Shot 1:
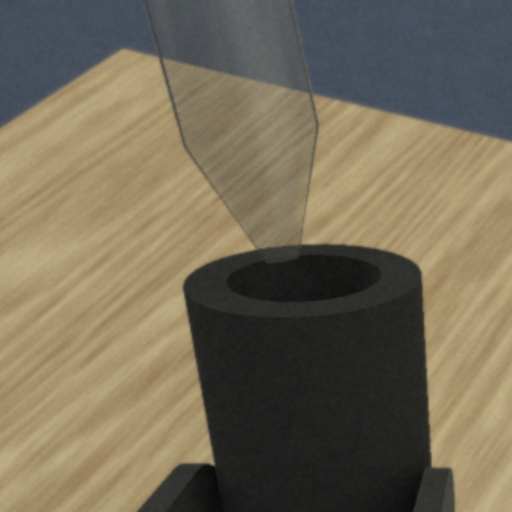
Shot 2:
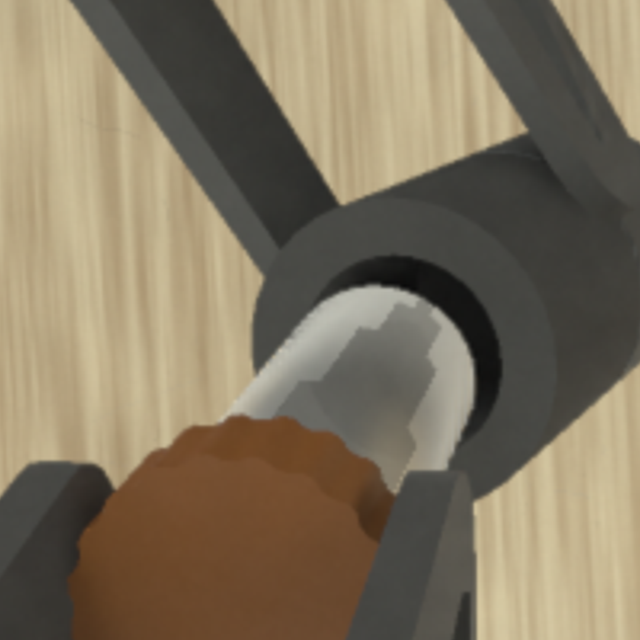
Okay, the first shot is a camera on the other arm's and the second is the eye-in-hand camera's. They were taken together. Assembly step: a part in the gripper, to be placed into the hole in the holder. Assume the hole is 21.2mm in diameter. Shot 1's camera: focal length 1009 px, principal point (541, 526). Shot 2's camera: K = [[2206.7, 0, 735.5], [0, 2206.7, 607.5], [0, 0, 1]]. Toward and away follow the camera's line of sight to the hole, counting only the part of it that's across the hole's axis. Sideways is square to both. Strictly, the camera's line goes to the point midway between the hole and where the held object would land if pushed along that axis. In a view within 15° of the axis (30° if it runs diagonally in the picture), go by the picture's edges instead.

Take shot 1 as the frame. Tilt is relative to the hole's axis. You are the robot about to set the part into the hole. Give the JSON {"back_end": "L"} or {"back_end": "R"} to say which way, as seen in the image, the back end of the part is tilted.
{"back_end": "L"}
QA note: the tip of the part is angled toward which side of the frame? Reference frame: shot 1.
Right
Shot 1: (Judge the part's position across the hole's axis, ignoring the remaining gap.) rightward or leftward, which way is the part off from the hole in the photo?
leftward
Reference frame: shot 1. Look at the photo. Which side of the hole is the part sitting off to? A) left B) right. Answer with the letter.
A
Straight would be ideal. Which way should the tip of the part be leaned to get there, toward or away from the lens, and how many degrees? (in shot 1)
Away from the lens, 9.0°
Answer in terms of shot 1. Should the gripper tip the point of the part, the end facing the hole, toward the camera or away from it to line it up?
Away from it
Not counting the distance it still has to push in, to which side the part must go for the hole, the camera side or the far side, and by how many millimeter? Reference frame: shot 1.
To the far side, 0.8 mm.
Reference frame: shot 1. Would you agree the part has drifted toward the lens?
Yes
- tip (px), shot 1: (282, 259)
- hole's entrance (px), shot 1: (304, 276)
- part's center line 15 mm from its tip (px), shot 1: (254, 143)
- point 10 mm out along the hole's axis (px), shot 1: (296, 203)
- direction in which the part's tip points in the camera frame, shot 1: [0.14, 0.90, 0.41]
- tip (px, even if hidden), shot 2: (403, 341)
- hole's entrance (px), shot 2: (401, 359)
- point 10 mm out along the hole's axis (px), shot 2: (367, 380)
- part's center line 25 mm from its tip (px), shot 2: (364, 405)
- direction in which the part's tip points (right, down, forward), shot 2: [0.00, -0.34, 0.94]
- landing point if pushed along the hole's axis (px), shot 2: (413, 335)
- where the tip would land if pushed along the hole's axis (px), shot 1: (285, 279)
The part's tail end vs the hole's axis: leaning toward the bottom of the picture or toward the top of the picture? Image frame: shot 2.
down
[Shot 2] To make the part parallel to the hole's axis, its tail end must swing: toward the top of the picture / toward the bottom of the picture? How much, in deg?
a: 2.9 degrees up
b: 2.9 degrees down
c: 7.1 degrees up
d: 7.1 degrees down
c
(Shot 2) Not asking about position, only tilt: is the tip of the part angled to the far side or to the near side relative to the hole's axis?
far side
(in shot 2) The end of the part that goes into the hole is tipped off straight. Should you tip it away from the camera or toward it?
toward
